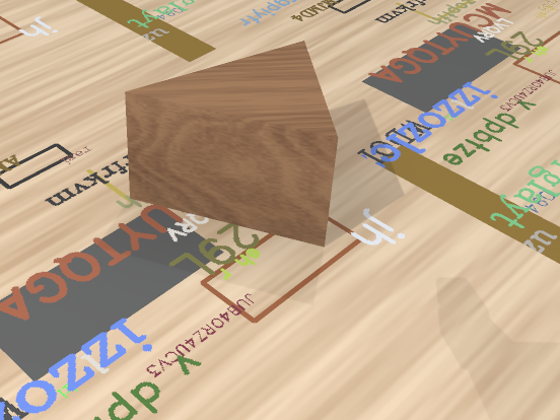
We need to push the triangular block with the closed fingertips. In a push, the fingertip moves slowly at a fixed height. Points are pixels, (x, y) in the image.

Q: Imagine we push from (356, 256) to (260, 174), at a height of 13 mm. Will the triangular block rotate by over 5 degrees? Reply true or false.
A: true
